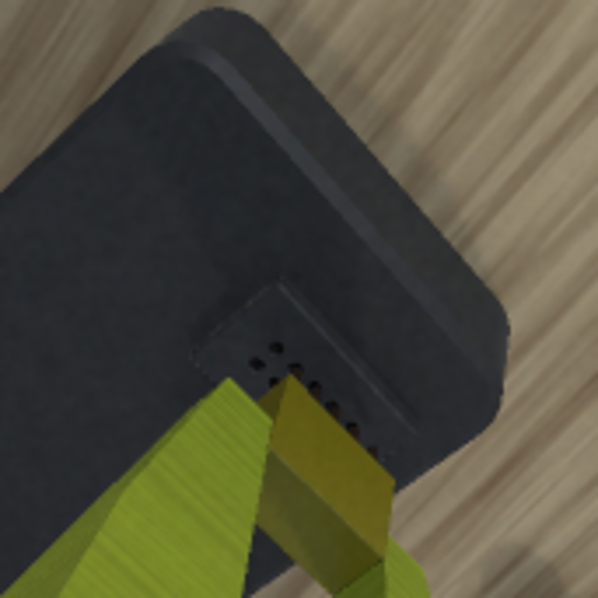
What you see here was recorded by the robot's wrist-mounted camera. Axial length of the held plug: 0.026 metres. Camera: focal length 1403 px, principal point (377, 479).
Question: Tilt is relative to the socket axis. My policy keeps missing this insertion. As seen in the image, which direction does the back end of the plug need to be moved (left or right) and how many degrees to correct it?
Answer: Left, 3.0 degrees

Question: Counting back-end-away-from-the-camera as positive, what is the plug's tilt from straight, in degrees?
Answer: -2.2 degrees

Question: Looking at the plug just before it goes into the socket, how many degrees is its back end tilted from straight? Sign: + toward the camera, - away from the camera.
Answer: +2.2°

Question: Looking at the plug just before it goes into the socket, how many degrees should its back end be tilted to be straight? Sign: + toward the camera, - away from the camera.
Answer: -2.2°

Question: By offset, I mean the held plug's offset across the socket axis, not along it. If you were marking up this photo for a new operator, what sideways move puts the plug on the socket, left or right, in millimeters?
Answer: Left, 4 mm

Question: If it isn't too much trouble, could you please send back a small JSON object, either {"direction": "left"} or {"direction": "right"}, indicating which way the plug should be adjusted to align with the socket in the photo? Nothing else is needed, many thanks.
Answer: {"direction": "left"}
